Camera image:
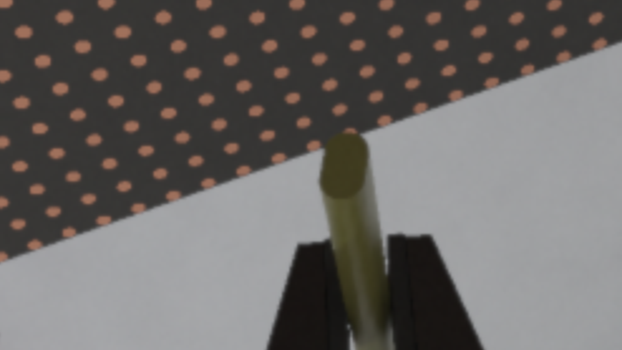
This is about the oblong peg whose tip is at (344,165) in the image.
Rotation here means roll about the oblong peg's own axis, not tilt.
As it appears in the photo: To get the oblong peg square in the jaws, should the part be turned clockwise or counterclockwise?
Counterclockwise
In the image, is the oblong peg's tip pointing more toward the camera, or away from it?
Toward
